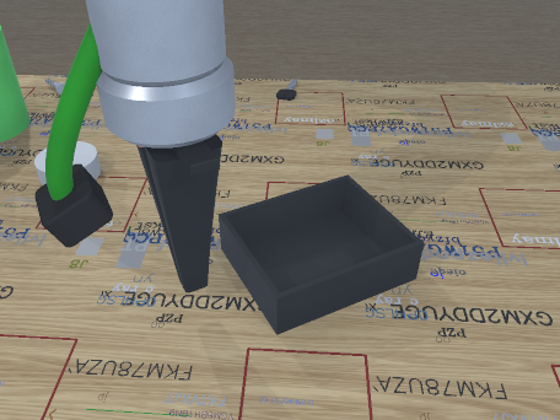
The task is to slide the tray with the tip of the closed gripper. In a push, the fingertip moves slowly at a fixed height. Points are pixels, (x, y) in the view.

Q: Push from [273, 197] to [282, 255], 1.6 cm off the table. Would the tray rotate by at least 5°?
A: Yes.
